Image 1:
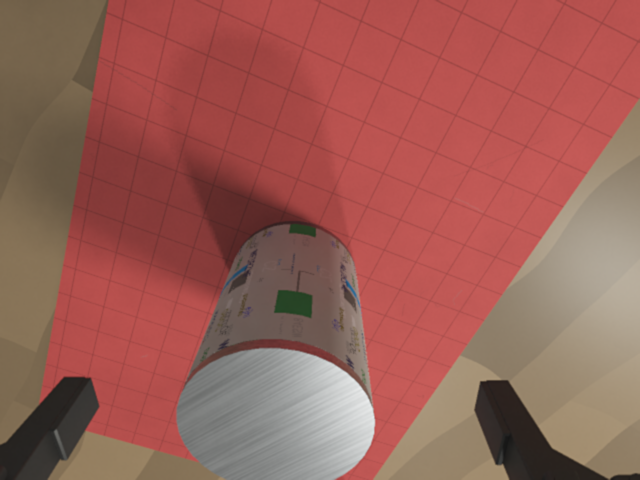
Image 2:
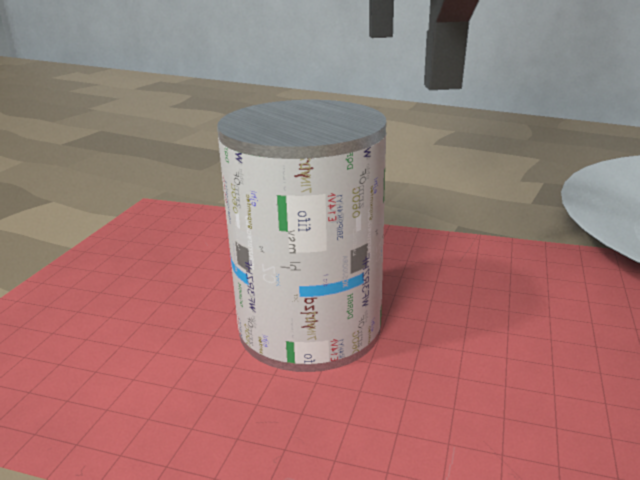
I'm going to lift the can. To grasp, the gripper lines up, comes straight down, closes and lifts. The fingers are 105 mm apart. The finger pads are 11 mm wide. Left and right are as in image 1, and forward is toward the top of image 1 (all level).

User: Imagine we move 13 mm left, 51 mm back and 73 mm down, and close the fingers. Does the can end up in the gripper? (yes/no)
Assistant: yes
